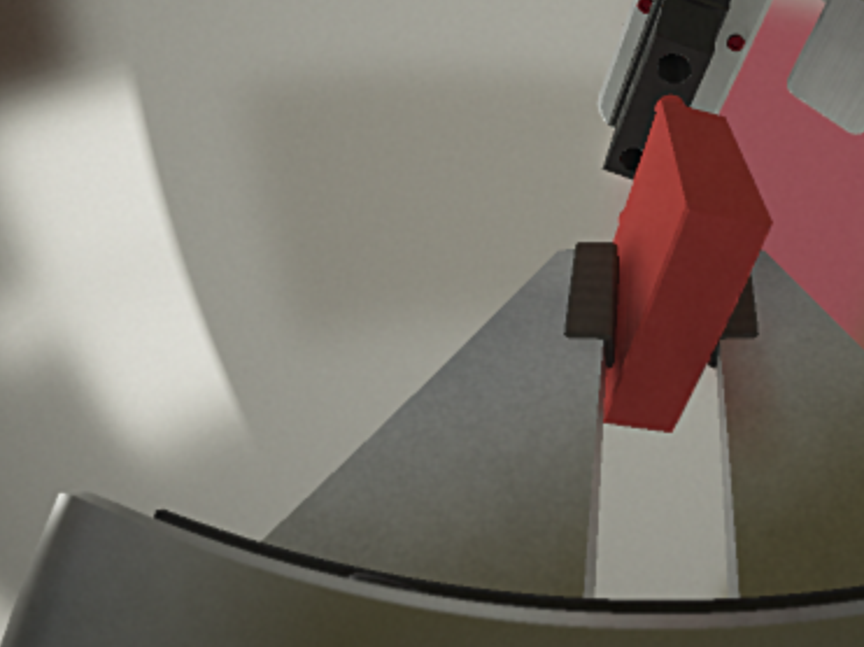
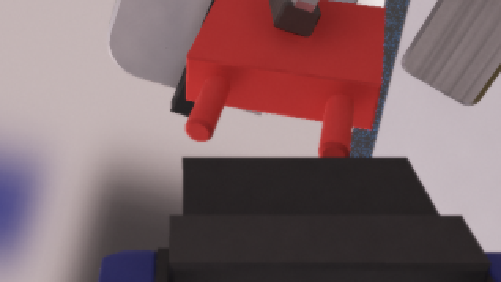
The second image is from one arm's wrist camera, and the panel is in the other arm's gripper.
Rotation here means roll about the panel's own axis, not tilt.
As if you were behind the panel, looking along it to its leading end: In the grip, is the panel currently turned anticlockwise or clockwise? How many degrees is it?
Clockwise, 18 degrees
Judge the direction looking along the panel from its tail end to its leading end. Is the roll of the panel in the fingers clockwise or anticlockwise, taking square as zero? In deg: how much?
Clockwise, 18 degrees
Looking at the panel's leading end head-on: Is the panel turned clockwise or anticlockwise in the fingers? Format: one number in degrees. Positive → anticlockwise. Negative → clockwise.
18
